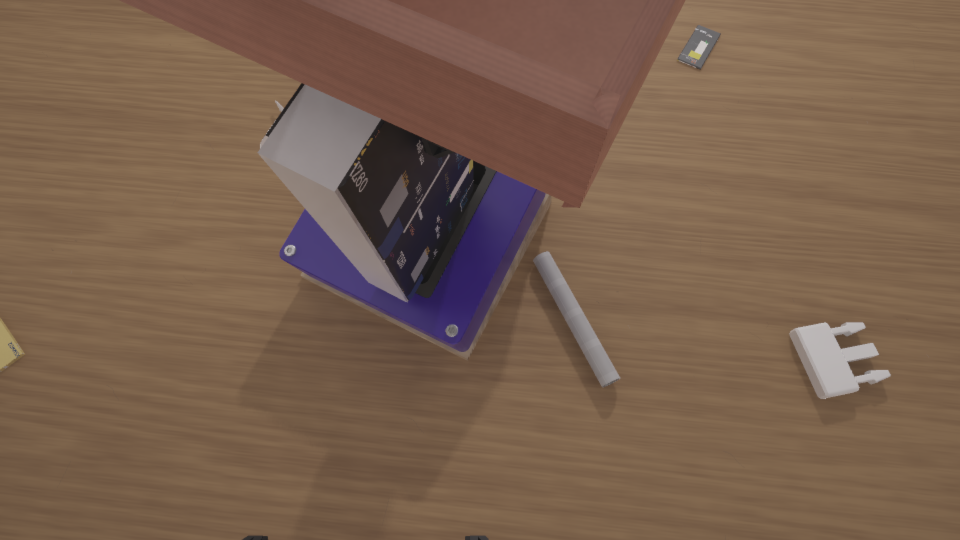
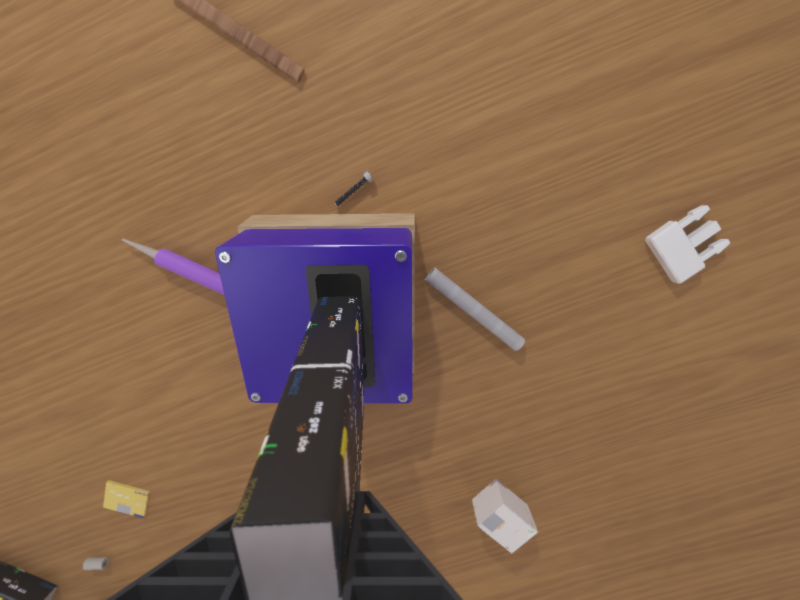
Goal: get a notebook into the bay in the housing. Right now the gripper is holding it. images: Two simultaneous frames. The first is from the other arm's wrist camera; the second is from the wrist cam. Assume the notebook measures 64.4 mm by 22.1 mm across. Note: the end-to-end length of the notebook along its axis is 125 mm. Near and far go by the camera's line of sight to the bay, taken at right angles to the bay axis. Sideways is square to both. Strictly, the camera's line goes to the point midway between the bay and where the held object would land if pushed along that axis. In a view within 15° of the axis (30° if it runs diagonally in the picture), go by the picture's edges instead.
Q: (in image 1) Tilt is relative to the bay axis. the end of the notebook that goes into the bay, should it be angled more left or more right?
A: right
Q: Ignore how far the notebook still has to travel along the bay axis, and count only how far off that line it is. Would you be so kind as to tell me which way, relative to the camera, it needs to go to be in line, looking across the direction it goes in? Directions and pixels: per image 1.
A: Away from the camera
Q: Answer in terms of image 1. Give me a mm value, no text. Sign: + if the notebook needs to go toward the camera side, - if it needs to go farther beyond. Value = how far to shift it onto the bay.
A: -5.9
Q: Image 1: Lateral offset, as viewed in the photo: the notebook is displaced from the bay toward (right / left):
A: Left
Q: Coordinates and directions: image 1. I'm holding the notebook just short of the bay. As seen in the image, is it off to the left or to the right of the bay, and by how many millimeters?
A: To the left, 9.1 mm
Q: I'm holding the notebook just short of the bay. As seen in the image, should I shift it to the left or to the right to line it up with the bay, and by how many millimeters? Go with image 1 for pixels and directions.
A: To the right, 9.1 mm
